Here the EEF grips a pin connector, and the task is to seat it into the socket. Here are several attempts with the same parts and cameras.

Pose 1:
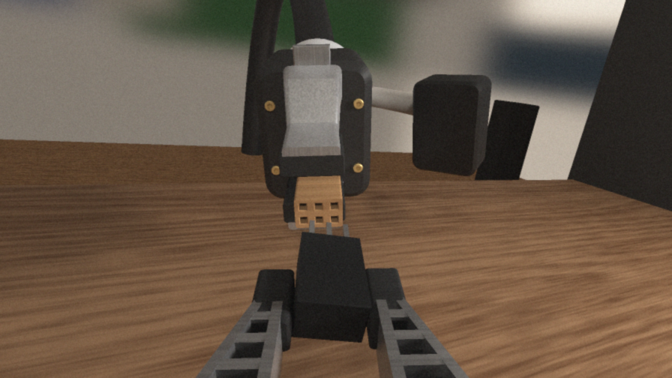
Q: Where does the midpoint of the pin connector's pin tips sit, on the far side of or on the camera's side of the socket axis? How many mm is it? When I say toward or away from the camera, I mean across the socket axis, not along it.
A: Far side, 1.2 mm
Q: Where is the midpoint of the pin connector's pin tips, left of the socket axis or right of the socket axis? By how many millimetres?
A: Right, 2.7 mm
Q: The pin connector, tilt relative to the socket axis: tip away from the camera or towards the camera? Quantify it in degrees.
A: 0°
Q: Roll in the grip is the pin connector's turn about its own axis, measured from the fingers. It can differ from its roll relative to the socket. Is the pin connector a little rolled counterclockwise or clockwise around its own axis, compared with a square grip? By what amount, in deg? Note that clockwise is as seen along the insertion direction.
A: Clockwise, 9°
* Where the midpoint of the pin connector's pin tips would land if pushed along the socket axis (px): x=326, y=216
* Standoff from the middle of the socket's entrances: 8.7 mm

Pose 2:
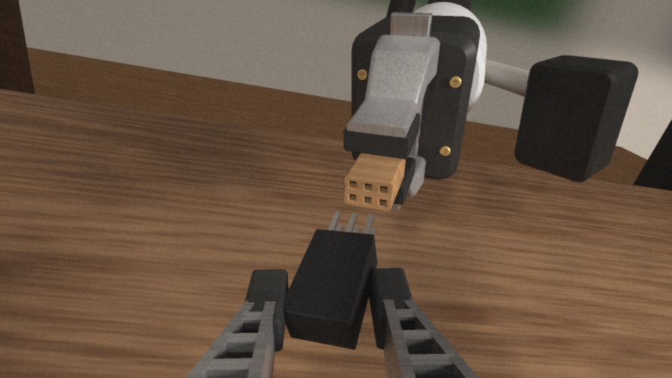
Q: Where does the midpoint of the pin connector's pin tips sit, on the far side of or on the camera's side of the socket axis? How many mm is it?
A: Far side, 1.7 mm
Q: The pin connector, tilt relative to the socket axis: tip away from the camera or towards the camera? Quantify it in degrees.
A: Towards, 5°
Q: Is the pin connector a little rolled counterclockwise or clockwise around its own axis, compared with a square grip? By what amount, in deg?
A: Counterclockwise, 10°
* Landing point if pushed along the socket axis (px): x=367, y=198
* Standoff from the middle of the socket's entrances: 12.6 mm

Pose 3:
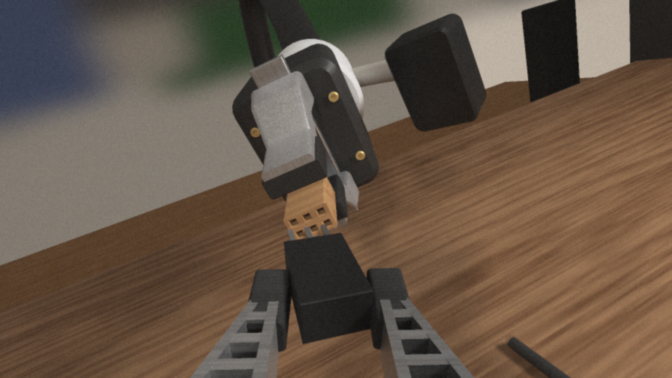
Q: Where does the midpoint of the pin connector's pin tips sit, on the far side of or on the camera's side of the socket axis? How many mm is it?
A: Camera's side, 2.4 mm
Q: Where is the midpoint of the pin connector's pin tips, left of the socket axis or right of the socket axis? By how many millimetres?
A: Left, 1.0 mm
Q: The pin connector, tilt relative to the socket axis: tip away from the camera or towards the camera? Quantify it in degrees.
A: Away, 6°
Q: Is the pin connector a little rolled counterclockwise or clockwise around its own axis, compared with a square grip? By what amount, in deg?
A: Counterclockwise, 2°
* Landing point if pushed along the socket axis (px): x=307, y=217
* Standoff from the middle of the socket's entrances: 10.9 mm

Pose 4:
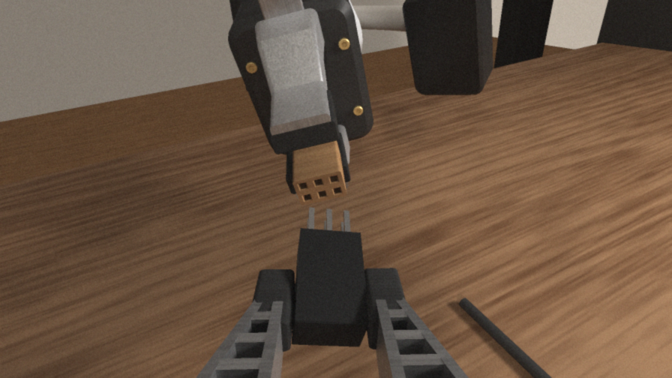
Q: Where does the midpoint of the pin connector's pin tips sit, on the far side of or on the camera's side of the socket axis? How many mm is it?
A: Far side, 0.4 mm
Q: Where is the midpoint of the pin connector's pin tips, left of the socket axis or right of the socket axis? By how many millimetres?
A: Right, 1.5 mm
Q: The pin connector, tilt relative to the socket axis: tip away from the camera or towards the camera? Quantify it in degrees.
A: Towards, 3°
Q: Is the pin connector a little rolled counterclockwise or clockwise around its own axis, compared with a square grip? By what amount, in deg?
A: Clockwise, 7°
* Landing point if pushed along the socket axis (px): x=325, y=189
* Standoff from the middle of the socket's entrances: 12.6 mm

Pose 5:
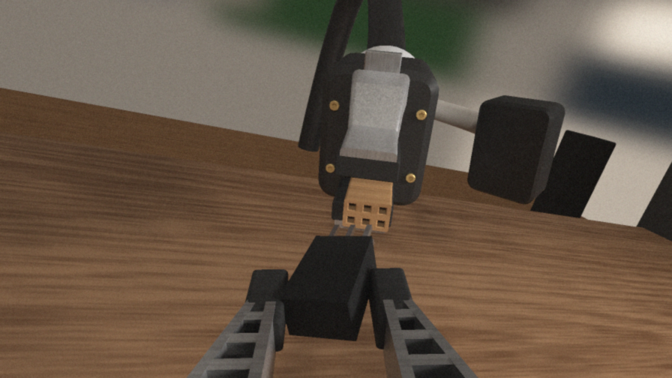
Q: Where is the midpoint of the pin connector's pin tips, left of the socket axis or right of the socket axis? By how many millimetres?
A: Left, 2.7 mm
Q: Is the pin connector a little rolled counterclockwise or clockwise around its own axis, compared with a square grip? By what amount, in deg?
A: Counterclockwise, 11°
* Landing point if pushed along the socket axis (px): x=358, y=214
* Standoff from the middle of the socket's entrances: 11.8 mm

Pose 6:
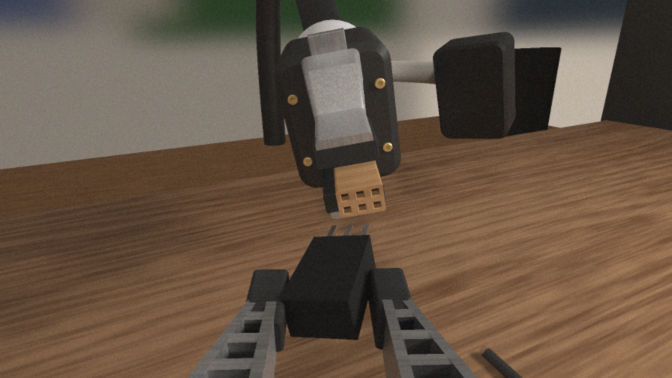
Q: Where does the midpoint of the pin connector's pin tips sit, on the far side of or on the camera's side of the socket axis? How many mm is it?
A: Far side, 2.8 mm
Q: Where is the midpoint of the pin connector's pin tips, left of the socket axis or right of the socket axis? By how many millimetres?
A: Left, 4.4 mm
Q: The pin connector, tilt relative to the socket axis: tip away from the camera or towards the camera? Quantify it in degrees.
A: Away, 7°
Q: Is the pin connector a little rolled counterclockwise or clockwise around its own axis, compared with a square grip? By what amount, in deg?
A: Counterclockwise, 12°
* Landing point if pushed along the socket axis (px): x=349, y=210
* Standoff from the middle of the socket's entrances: 12.9 mm
